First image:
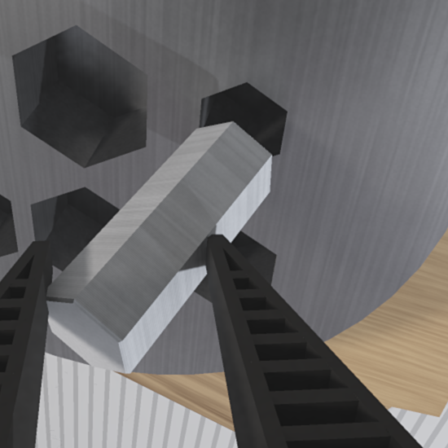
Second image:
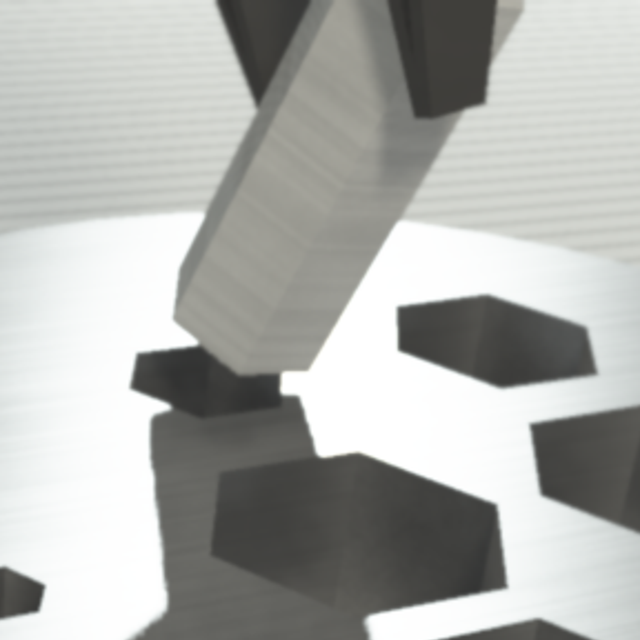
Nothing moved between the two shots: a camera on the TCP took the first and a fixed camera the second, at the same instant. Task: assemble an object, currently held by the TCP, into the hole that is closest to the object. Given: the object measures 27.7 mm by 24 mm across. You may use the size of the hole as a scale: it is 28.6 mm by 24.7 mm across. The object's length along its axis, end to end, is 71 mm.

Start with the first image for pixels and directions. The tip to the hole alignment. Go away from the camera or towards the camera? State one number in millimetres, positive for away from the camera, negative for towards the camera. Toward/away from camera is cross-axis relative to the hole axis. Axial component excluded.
-5.2

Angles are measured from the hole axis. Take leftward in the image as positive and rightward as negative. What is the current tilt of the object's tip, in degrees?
-18°

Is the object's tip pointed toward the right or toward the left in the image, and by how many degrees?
Toward the right, 18°

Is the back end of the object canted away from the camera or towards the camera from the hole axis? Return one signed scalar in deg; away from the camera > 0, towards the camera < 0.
+13

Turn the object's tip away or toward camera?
away

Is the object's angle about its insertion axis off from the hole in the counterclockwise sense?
Yes.

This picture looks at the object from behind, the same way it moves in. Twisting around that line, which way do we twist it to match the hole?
Clockwise.
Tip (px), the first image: [234, 158]
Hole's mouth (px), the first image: [241, 126]
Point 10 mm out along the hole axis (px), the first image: [235, 144]
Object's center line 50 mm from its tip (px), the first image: [134, 276]
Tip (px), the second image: [241, 323]
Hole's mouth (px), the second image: [207, 378]
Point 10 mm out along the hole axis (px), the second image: [213, 322]
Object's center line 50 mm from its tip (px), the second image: [380, 69]
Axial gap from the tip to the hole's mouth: 9.2 mm
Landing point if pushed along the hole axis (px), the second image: [235, 374]
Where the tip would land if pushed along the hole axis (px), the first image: [239, 142]

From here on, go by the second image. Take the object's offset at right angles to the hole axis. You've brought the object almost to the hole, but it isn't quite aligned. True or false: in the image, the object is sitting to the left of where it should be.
False

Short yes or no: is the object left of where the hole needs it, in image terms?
No
